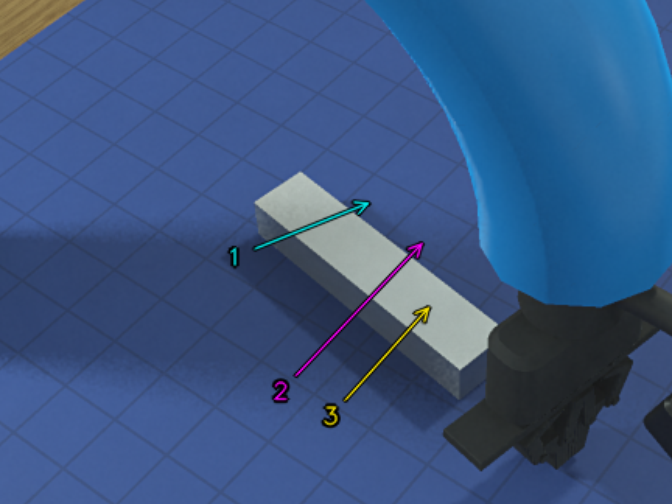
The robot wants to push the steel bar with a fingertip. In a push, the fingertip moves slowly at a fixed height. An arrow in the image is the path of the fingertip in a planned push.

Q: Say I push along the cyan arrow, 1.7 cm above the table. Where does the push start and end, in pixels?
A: From [255, 248] to [367, 203]

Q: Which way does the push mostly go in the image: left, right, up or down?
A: right

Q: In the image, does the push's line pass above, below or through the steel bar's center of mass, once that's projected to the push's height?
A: Above it

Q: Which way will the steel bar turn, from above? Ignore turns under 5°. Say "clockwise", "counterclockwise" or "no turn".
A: clockwise
